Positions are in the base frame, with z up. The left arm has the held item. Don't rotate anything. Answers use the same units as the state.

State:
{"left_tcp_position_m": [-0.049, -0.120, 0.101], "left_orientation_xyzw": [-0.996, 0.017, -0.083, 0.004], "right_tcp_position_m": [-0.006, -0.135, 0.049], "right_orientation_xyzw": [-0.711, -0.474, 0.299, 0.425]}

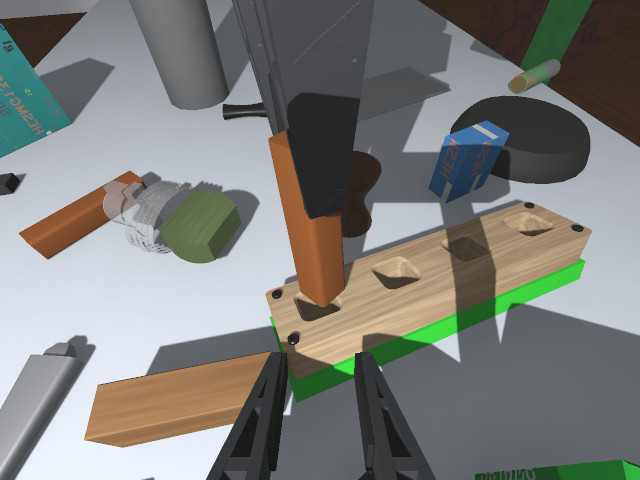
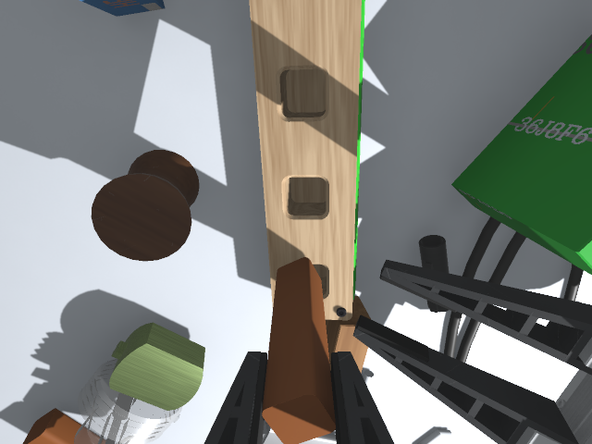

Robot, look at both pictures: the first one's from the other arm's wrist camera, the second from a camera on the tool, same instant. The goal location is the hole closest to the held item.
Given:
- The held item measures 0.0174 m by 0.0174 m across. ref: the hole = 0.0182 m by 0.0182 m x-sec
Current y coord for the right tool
-0.135 m

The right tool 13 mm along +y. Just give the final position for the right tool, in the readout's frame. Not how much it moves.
[-0.006, -0.122, 0.049]

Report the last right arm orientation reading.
[-0.711, -0.474, 0.299, 0.425]
